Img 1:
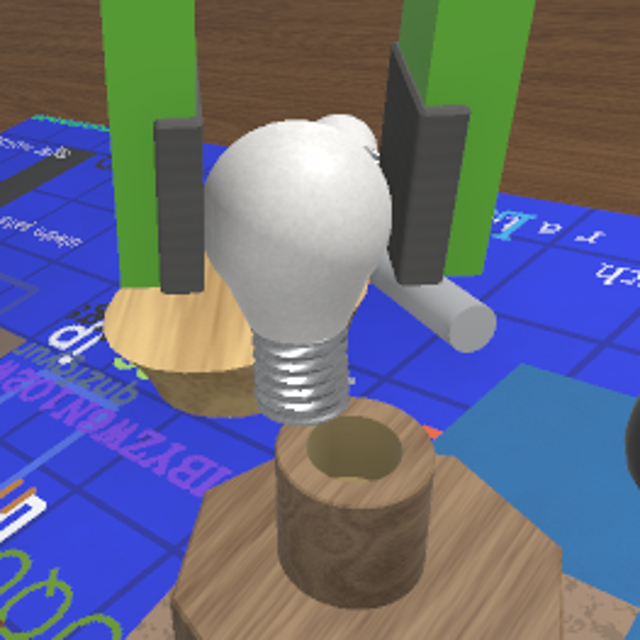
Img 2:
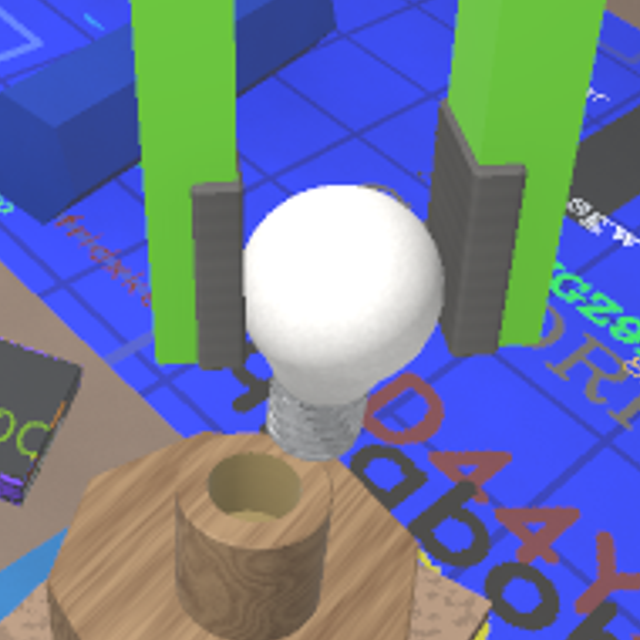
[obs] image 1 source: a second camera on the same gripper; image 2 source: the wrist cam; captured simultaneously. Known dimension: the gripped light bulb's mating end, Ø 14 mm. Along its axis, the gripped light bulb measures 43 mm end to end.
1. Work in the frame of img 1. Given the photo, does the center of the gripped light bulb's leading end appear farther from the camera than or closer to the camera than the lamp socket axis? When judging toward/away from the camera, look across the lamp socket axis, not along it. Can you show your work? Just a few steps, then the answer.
Img 1: leading end at [302, 402], lamp socket at [353, 448]
Img 2: leading end at [312, 425], lamp socket at [254, 486]
Let g be the gap along the axis, d the offset away from img 1's camera, and s the offset to the right in img 1
s ≈ -7.8 mm
In img 1 it looks 6.2 mm out along the axis: 0.71 g + 0.7 d + 0.02 s = 6.2
In img 2 it looks 9.6 mm out along the axis: 0.68 g - 0.73 d + 0.01 s = 9.6
Solving: g = 11.5 mm, d = -2.6 mm
Answer: closer
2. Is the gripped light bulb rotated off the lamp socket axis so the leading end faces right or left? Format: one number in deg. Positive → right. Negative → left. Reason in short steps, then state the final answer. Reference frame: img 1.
Leading end at [302, 402]
30 mm back along its center line: [293, 216]
If it were straight, that would be at [301, 233]
The difference has a component of 9.0 px left
At about 7.59 px/mm, that's 9.0 / 7.59 = 1.2 mm
Its tail end leans asin(1.2 / 30) = 2° that way, so its leading end points right
Answer: 2
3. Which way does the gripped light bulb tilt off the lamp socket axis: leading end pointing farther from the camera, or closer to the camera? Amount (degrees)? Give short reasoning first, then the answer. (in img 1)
If it were straight, the gripped light bulb would be seen about 48° from end-on
It's seen about 57° from end-on
Its tail end leans 57 - 48 = 9° farther from the camera, so its leading end points closer to the camera
Answer: 9 degrees closer
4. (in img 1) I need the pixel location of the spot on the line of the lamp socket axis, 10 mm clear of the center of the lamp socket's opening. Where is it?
[355, 400]
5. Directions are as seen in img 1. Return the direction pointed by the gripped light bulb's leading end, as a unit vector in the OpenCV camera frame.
[0.12, 0.89, 0.44]
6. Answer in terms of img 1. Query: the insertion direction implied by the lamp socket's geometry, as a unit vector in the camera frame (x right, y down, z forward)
[0.11, 0.81, 0.58]
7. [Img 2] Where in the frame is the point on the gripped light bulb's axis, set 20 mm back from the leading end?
[329, 337]
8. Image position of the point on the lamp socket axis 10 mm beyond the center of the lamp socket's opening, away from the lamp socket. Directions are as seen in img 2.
[257, 440]
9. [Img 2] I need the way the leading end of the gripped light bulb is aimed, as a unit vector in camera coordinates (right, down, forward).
[0.01, 0.63, 0.77]
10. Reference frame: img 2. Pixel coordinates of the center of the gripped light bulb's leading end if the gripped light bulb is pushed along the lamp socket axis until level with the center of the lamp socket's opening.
[306, 478]
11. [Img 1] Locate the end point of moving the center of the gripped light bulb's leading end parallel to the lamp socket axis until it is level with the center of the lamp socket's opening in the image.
[302, 457]
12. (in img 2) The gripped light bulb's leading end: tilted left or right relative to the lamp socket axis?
left
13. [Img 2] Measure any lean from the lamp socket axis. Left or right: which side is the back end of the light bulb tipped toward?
Right
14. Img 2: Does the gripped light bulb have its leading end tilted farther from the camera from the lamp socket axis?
yes
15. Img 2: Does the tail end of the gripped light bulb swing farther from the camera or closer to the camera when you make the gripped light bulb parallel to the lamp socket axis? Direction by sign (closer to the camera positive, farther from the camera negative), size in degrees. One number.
-9
